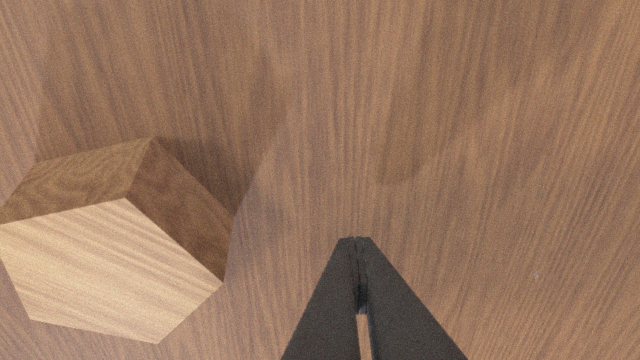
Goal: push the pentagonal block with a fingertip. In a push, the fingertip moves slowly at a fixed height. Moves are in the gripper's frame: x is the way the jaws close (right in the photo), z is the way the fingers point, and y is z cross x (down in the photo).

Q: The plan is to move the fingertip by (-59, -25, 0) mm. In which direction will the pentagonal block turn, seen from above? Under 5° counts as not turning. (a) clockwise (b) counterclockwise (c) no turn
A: b
